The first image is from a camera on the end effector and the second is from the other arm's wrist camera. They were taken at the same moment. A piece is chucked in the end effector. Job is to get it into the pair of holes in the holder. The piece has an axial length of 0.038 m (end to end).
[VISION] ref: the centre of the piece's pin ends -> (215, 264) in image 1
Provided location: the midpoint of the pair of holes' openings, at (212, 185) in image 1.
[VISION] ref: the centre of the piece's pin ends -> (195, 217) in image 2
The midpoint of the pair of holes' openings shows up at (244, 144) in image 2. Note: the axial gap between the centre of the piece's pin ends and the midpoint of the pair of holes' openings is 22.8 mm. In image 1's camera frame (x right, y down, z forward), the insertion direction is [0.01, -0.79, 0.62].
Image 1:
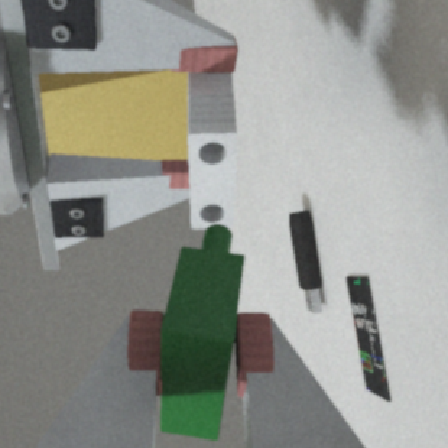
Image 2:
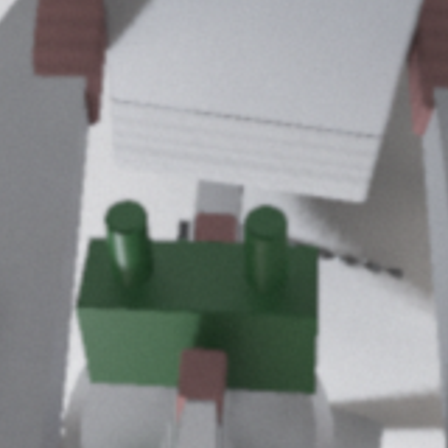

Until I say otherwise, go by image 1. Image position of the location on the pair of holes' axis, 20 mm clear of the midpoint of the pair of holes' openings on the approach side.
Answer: (214, 239)

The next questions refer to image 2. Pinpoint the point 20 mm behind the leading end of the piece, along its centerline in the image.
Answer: (201, 293)

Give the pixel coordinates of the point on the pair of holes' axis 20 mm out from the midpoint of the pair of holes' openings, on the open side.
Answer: (236, 215)

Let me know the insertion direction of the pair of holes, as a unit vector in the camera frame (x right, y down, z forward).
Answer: [0.05, -0.66, -0.75]

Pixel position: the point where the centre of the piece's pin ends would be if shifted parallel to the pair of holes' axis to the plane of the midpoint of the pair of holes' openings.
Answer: (199, 137)

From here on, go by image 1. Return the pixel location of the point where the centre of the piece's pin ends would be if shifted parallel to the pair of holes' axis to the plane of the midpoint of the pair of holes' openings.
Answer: (213, 202)

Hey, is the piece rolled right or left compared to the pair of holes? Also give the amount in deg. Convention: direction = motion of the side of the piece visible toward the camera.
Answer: Right, 3 degrees

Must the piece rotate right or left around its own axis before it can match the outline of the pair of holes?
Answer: Left

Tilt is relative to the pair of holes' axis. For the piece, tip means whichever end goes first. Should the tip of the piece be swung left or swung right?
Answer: It should be swung left.

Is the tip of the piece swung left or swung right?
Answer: It's swung right.

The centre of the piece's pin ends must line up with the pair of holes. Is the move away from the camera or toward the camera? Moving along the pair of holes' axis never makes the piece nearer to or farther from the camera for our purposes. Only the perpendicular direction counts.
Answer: Toward

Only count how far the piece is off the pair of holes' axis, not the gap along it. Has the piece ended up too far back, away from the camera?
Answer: Yes

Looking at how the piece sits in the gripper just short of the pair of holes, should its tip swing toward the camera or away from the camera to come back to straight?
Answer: Its tip should swing 6° toward the camera.

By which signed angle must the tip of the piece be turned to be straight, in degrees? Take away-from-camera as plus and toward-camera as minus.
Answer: -6°

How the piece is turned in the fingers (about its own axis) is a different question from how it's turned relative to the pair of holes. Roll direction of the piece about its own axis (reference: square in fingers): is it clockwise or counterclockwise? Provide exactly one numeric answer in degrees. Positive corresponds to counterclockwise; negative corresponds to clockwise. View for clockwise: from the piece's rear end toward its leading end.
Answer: 0

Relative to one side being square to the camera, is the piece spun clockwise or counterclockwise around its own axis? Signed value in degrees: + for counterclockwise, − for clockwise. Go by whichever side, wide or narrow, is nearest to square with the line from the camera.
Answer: 3

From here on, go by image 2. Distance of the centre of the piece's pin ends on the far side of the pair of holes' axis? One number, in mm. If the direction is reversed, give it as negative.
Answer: 1
